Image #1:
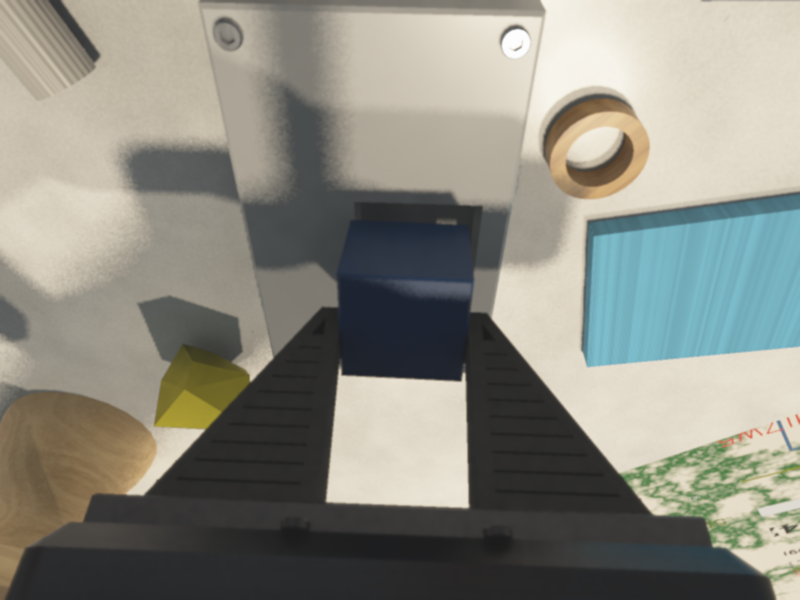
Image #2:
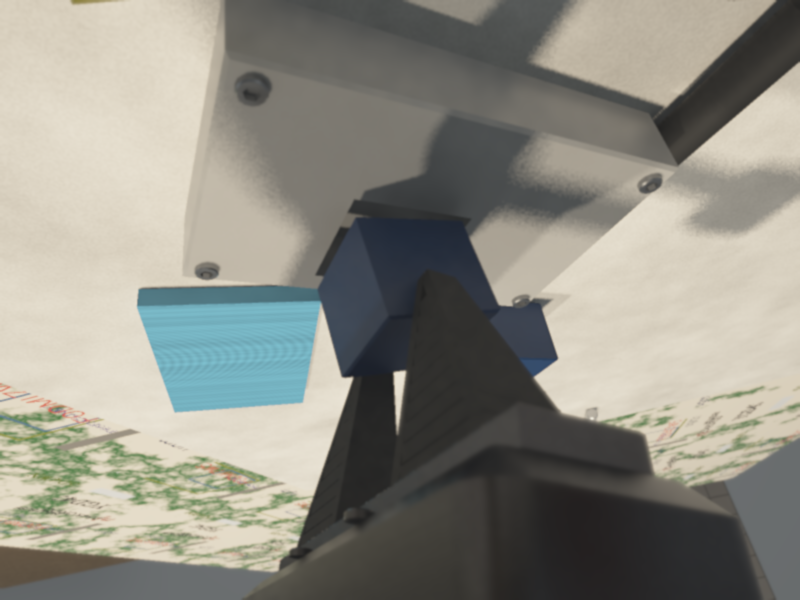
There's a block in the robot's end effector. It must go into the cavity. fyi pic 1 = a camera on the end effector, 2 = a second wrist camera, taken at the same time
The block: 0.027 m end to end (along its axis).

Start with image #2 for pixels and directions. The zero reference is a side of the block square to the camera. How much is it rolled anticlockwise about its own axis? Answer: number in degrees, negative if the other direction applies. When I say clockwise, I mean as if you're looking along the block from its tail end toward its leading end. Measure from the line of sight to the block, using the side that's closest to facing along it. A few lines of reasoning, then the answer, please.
Across its leading end, its midline runs from (336, 253) to (433, 253)
Square to the camera, that would run from (335, 272) to (438, 235)
So it's rolled about 34° clockwise
Answer: -34
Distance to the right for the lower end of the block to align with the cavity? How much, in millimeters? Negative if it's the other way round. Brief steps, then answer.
Leading end at (387, 253), cavity at (390, 248)
Gap along the axis ≈ 3.9 mm
Pushed straight in, it lands at (384, 241)
Its miss has a component of 4.3 px to the left
Scale that way ≈ 3.78 px/mm
Offset = 4.3 / 3.78 = 1.1 mm
Answer: 1.1
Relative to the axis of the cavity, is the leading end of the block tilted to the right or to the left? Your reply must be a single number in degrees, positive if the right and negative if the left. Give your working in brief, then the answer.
Leading end at (387, 253)
20 mm back along its center line: (410, 320)
If it were straight, that would be at (399, 321)
The difference has a component of 11.0 px to the right
At about 4.14 px/mm, that's 11.0 / 4.14 = 2.7 mm
Its tail end leans asin(2.7 / 20) = 8° that way, so its leading end points to the left
Answer: -8
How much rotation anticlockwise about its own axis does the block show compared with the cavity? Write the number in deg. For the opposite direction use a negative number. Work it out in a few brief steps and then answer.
Across its leading end, its midline runs from (336, 253) to (433, 253)
Matched to the cavity, that would run from (336, 254) to (433, 253)
So it's rolled about 0°
Answer: 0
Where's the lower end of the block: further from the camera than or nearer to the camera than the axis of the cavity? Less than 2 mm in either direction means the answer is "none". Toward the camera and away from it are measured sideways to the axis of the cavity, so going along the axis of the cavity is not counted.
nearer
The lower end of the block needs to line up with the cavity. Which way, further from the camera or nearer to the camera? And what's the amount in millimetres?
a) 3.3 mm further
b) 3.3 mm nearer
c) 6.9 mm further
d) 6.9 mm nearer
a
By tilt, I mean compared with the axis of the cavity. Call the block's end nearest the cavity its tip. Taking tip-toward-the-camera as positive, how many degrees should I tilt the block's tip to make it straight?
-3 degrees
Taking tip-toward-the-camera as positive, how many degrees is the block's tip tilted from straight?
3 degrees
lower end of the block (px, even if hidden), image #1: (407, 271)
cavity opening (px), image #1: (416, 254)
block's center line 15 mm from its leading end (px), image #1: (405, 302)
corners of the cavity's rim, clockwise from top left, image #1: (354, 201), (483, 205), (470, 300), (358, 297)
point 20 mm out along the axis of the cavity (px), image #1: (415, 305)
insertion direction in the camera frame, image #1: [0.03, -0.68, 0.74]
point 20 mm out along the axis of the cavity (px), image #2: (402, 312)
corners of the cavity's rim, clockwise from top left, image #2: (354, 199), (472, 218), (418, 285), (314, 275)
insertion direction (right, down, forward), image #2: [-0.16, -0.85, 0.50]
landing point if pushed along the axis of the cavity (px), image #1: (407, 261)
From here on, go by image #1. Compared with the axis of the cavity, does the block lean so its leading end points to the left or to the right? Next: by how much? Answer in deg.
right, 1°
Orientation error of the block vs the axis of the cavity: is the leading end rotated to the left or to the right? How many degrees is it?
right, 1°
